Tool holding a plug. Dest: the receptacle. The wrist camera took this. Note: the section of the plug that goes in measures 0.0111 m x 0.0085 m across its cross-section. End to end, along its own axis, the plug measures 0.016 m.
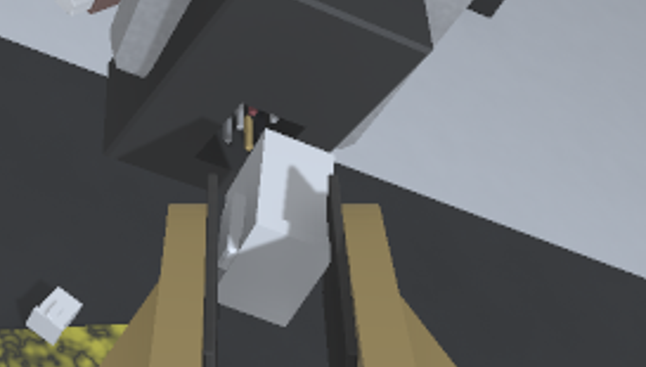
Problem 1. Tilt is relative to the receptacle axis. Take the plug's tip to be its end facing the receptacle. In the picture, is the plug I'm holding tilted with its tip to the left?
No
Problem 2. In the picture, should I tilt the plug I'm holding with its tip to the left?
Yes
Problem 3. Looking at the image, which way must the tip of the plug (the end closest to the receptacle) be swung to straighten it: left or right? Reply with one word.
left
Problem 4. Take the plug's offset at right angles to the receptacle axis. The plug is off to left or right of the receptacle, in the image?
Right
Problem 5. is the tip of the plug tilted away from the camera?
yes
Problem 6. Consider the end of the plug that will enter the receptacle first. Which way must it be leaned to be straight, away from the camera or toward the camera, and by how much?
Toward the camera, 11°
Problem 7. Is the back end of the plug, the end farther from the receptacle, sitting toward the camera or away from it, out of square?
Toward the camera
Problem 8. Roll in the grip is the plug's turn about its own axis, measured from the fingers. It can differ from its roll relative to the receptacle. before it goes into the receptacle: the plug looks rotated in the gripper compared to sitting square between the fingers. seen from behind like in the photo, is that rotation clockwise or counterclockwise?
clockwise
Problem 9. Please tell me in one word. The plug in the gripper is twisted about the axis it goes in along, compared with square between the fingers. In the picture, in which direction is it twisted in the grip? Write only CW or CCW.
CW
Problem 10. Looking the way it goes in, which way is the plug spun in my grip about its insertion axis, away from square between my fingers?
Clockwise
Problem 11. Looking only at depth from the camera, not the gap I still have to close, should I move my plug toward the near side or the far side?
Toward the far side.
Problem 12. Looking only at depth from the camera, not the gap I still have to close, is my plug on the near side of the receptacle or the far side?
It's on the near side.
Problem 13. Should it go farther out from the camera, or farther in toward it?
Farther out from the camera, 5 mm.
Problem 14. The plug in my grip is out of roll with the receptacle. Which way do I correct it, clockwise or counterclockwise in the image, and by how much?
Clockwise, by 7°.
